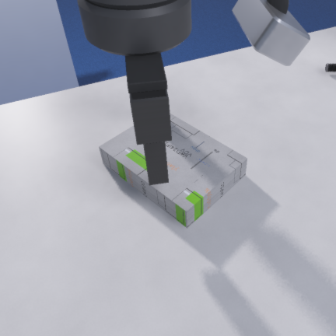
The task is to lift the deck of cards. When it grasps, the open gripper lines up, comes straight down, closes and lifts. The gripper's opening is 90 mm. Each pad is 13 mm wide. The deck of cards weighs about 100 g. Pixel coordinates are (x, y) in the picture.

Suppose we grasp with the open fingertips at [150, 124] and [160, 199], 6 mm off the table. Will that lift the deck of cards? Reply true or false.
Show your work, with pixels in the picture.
Way in: a finger hits the deck of cards at [155, 189].
Answer: false
